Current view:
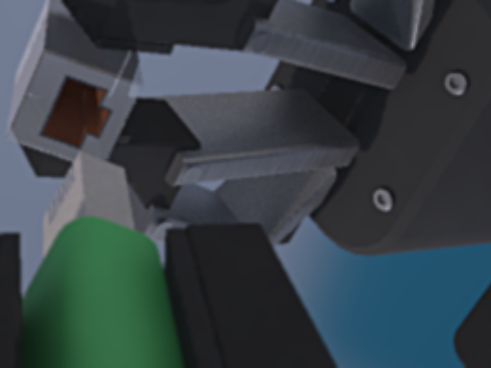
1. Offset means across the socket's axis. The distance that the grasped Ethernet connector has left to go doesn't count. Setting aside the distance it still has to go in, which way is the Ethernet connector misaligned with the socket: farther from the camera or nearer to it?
Nearer
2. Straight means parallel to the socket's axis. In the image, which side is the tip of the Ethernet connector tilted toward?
Left
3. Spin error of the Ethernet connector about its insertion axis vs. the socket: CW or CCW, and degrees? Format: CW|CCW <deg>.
CW 4
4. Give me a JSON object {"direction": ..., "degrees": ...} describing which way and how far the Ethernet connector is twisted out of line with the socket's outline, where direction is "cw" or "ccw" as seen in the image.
{"direction": "cw", "degrees": 4}
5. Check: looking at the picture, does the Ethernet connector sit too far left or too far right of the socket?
Too far right
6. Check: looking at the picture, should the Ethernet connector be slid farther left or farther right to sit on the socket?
Farther left
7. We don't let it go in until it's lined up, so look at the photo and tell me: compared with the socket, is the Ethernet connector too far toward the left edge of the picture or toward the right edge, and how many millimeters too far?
Toward the right edge, 1.6 mm
